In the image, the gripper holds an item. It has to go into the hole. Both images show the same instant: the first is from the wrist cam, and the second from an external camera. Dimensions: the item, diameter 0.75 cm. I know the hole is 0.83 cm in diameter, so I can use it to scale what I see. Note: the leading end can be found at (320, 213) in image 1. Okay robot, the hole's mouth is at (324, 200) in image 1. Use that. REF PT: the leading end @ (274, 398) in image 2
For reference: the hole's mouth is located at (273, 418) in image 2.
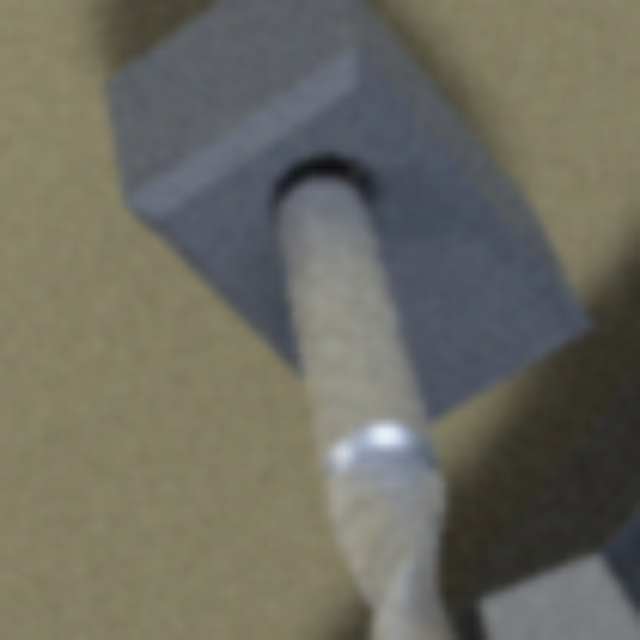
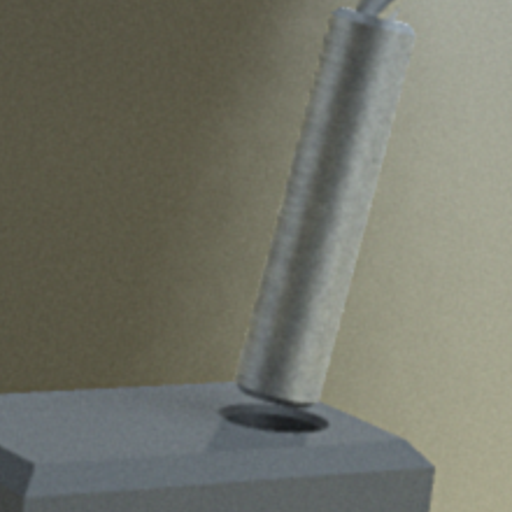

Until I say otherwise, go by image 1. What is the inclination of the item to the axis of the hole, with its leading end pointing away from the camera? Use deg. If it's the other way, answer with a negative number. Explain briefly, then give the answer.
If it were straight, the item would be seen about 40° from end-on
It's seen about 31° from end-on
Its tail end leans 40 - 31 = 9° closer to the camera, so its leading end points farther from the camera
Final answer: 9
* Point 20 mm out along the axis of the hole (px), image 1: (380, 368)
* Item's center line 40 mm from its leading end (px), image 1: (400, 555)
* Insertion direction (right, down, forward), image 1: [-0.10, -0.50, 0.86]
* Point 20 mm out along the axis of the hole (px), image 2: (300, 188)
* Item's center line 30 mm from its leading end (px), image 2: (364, 56)
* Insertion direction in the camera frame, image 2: [-0.11, 0.97, 0.23]
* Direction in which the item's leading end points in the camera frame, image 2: [-0.25, 0.96, 0.14]
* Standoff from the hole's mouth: 1.6 mm
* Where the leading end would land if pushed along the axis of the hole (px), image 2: (272, 416)
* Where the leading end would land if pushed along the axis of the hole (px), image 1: (316, 202)
